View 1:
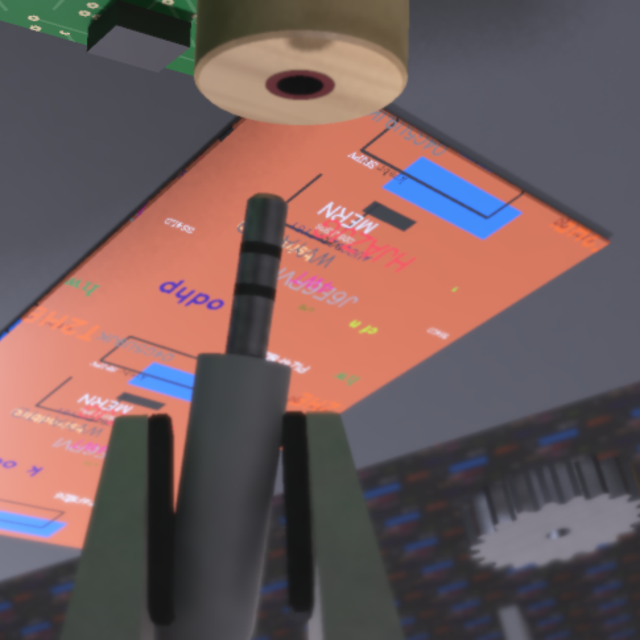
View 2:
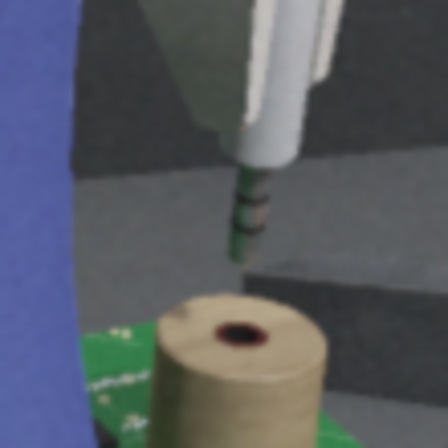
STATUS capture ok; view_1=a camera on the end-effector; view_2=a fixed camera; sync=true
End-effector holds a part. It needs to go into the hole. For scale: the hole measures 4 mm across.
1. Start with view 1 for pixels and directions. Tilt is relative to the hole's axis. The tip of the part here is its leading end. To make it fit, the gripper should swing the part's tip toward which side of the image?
Left
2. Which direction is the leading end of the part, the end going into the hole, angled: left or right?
right
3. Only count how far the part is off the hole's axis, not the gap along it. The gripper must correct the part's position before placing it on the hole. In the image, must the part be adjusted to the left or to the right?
To the right
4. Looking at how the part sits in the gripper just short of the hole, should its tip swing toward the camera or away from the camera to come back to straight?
Its tip should swing 5° away from the camera.
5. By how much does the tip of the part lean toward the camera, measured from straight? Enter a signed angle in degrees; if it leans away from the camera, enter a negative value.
5°
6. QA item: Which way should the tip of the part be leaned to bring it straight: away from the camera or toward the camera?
The tip should be leaned 5° away from the camera.
